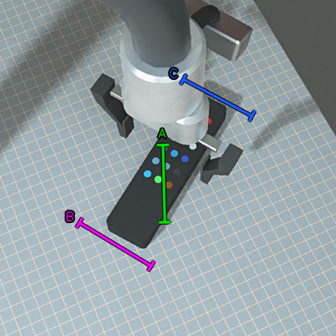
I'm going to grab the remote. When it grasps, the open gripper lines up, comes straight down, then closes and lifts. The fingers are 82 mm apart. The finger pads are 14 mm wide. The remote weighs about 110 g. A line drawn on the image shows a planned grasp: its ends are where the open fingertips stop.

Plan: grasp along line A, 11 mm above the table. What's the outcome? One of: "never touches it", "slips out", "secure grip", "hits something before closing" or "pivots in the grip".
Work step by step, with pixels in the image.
Open fingertips: (162, 145) and (164, 222)
Way in: a finger hits the remote at (169, 141).
Answer: hits something before closing
